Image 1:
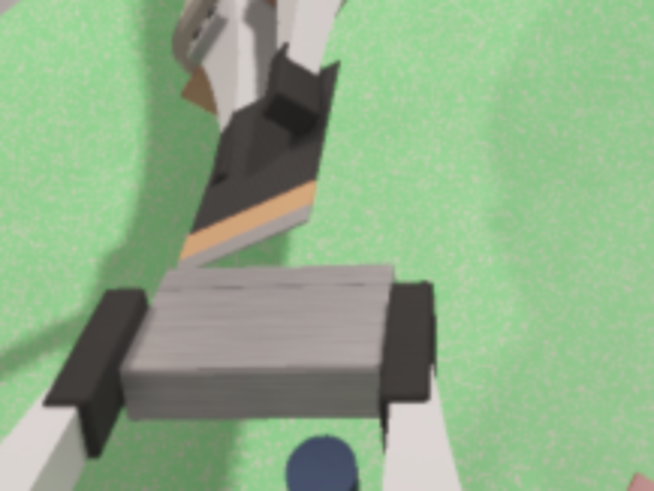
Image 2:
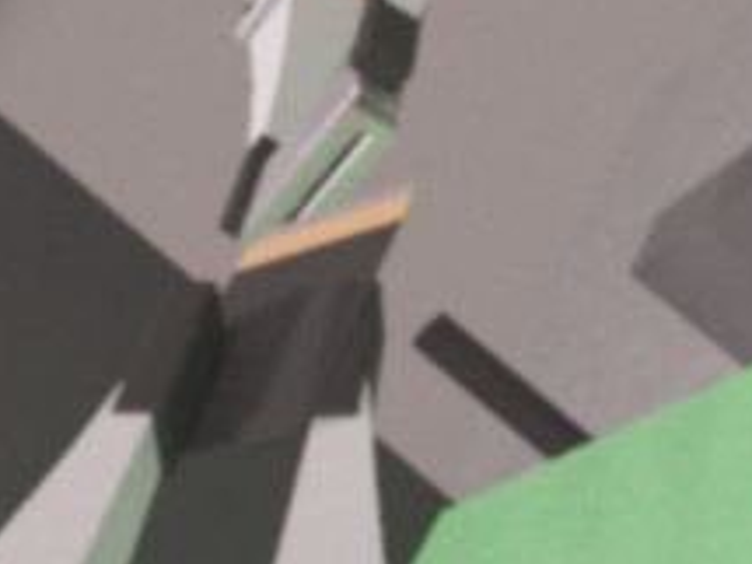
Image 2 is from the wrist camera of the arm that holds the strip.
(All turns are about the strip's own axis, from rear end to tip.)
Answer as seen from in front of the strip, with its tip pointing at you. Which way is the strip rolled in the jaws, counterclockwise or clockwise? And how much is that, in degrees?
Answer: clockwise, 24.4°

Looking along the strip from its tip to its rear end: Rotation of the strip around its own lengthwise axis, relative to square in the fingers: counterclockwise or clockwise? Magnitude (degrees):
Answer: clockwise, 24.4°

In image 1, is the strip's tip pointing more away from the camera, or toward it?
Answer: toward
